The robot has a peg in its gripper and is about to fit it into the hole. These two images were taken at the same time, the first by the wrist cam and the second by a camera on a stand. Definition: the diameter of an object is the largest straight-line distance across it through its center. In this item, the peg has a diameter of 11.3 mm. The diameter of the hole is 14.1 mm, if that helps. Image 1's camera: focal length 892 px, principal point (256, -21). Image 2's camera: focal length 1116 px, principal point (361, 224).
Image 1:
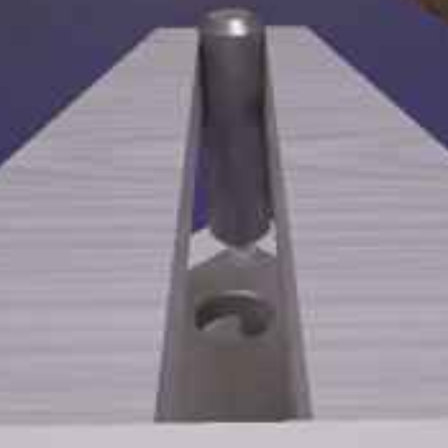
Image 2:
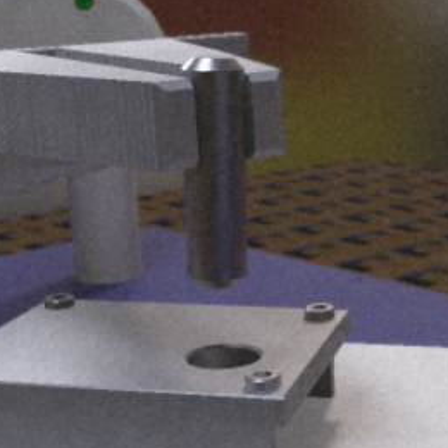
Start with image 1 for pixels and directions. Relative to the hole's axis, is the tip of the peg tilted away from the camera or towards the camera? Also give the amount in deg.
1 degree towards
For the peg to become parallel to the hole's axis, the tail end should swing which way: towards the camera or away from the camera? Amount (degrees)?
1 degree towards
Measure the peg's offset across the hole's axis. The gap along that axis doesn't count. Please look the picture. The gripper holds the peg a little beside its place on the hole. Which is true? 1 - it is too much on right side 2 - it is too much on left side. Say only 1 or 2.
1
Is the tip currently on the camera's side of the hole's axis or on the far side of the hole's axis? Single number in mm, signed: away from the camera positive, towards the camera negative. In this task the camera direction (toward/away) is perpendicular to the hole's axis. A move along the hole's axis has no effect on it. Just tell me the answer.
2
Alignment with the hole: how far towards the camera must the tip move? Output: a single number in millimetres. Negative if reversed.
2
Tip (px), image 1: (240, 237)
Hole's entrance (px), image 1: (234, 314)
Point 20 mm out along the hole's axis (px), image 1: (232, 218)
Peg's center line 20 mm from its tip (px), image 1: (235, 135)
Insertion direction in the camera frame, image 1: [0.02, 0.97, 0.26]
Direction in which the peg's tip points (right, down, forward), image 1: [0.04, 0.97, 0.23]
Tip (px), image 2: (217, 283)
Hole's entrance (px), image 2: (224, 355)
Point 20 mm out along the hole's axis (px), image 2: (219, 255)
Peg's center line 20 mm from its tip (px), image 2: (215, 179)
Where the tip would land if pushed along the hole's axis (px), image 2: (221, 359)
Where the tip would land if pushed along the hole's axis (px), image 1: (242, 308)
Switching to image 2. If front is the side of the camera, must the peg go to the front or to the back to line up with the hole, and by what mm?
To the back, 2 mm.
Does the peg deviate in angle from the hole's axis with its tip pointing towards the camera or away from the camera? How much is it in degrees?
1 degree away
